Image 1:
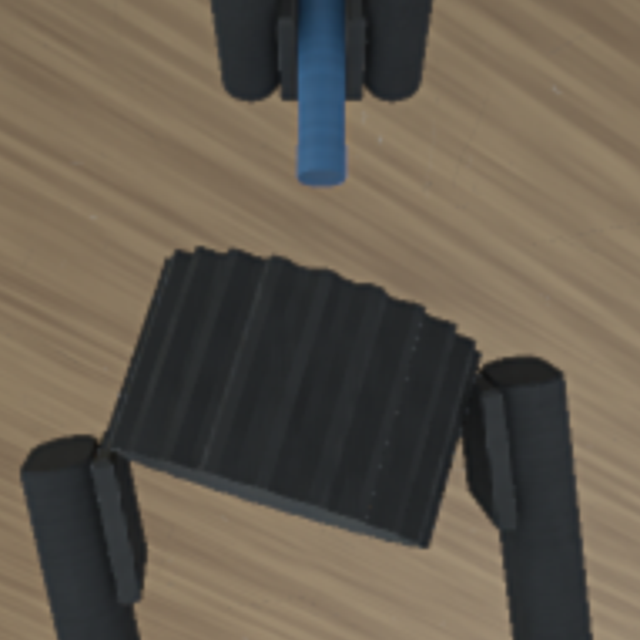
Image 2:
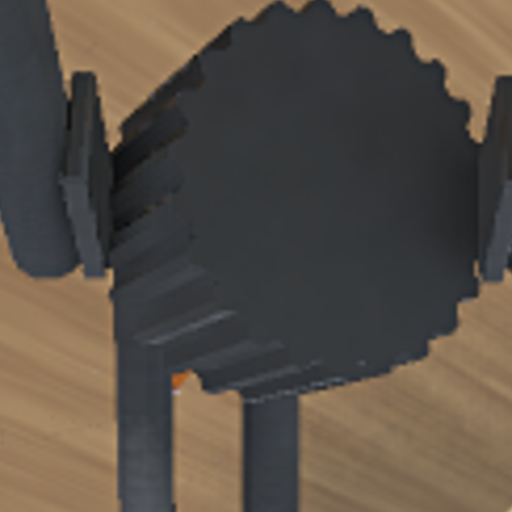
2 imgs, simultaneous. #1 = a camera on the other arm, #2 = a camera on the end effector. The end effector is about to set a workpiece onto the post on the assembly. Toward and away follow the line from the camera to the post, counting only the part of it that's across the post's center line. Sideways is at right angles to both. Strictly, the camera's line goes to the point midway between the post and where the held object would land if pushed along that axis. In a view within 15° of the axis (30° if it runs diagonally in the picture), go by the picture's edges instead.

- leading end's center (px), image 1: (322, 313)
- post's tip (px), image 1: (321, 178)
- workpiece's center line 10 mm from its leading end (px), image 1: (293, 405)
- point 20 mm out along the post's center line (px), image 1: (321, 361)
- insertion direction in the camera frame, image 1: [0.00, -0.98, 0.19]
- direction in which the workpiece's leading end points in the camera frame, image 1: [0.29, -0.94, 0.19]
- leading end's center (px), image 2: (248, 238)
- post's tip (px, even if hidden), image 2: (227, 249)
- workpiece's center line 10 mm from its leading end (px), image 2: (292, 215)
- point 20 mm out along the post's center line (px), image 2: (254, 201)
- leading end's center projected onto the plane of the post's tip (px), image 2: (227, 271)
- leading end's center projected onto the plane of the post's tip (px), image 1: (322, 170)
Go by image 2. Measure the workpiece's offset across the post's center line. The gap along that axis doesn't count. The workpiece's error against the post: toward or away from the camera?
Toward
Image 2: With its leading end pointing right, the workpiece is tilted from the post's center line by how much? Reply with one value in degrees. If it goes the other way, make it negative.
-14
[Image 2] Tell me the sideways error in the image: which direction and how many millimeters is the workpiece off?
Right, 1 mm
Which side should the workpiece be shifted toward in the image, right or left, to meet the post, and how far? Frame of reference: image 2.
Left, 1 mm
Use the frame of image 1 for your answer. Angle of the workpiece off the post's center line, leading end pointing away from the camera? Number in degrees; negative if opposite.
1
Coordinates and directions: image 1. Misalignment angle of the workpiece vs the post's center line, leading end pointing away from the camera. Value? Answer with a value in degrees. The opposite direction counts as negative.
1
